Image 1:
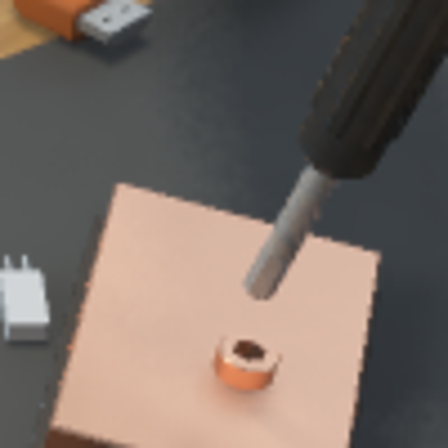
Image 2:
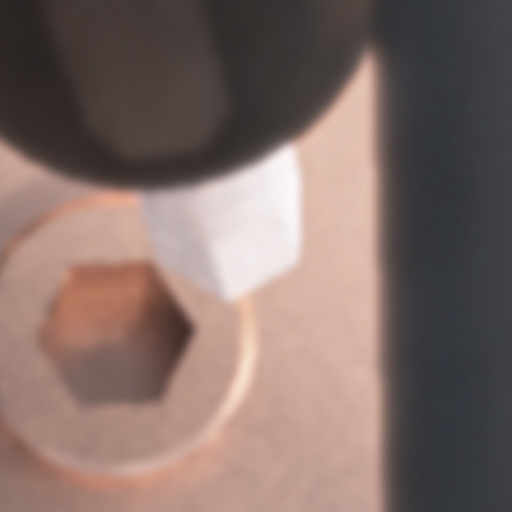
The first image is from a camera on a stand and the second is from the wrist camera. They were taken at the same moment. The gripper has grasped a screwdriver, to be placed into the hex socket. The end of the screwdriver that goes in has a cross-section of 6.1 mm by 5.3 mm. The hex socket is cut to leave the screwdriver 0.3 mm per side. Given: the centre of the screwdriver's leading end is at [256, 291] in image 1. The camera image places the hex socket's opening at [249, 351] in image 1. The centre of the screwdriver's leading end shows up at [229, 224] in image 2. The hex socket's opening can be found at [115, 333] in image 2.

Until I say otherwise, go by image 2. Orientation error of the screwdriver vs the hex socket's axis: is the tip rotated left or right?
right
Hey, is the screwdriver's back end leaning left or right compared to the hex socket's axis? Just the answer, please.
left
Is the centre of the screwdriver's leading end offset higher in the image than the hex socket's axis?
yes
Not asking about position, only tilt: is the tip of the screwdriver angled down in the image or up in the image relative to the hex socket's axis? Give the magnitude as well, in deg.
down, 5°
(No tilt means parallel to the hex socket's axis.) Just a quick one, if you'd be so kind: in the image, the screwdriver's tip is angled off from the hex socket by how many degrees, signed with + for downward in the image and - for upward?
+5°
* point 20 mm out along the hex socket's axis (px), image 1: [278, 265]
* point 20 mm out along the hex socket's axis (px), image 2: [140, 255]
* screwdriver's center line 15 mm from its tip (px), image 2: [198, 120]
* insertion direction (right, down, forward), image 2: [-0.05, 0.29, 0.95]
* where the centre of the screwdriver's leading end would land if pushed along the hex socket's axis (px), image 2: [203, 287]
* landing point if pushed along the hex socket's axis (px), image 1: [234, 358]
